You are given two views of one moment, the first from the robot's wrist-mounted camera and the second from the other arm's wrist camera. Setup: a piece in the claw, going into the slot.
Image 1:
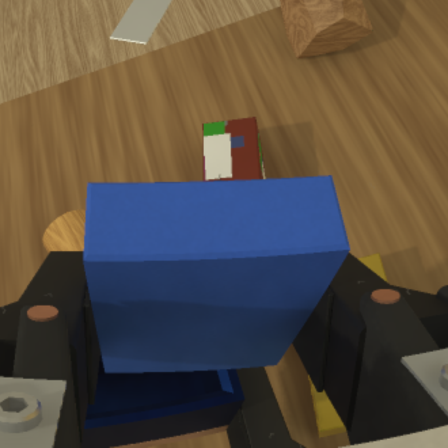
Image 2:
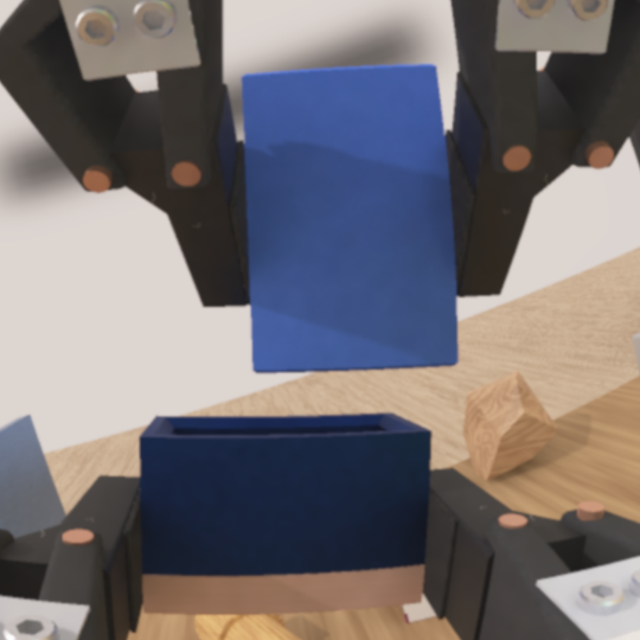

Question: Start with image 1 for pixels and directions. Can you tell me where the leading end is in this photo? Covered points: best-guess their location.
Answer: [190, 344]
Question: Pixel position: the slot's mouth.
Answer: [128, 371]
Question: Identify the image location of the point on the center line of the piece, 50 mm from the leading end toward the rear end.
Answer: [211, 246]
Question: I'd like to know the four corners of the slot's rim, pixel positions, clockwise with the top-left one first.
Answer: [36, 350], [205, 324], [223, 387], [44, 417]
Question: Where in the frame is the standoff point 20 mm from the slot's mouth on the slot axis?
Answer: [128, 342]
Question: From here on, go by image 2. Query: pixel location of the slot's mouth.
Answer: [281, 425]
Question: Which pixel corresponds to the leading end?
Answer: [354, 367]
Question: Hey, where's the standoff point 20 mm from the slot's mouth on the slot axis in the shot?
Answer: [281, 324]
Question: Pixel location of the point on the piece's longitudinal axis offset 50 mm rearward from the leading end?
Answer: [342, 122]
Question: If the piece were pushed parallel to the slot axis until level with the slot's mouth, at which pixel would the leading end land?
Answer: [354, 423]
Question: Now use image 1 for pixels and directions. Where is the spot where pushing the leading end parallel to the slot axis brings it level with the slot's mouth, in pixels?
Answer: [186, 360]
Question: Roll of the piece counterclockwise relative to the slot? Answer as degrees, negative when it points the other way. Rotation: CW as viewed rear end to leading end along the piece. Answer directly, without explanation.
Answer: -10
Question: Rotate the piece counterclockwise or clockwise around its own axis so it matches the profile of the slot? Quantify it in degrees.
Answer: Counterclockwise, 10°
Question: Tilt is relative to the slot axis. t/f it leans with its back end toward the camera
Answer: true
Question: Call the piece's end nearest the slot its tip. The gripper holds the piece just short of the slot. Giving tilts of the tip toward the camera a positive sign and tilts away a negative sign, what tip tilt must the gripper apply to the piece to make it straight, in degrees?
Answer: +3°
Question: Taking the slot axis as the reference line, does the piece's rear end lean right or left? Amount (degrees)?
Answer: Left, 1°
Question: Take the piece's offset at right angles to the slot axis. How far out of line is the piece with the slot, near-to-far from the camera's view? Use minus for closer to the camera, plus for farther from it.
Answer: +5 mm
